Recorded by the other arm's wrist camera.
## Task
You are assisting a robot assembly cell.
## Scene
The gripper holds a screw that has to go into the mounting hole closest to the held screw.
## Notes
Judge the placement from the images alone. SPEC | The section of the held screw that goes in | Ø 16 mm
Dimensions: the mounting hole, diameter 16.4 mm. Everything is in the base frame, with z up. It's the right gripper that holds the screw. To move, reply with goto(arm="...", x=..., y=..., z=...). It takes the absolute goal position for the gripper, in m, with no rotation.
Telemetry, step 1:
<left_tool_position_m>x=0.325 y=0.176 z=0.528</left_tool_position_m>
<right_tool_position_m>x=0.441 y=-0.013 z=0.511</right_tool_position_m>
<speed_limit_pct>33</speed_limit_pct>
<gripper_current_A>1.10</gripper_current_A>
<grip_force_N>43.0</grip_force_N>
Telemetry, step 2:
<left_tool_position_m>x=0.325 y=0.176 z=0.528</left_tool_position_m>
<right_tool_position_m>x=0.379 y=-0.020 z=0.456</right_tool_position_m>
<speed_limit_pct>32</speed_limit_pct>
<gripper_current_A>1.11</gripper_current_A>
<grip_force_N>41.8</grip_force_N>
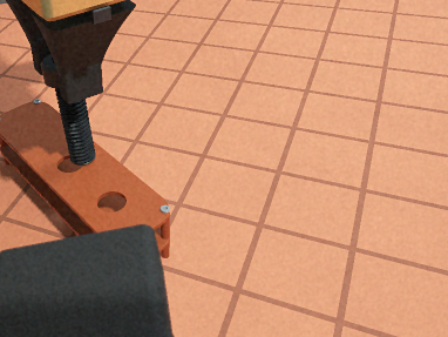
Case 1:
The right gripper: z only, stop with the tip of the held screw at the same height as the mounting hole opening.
goto(arm="right", x=0.379, y=-0.020, z=0.455)
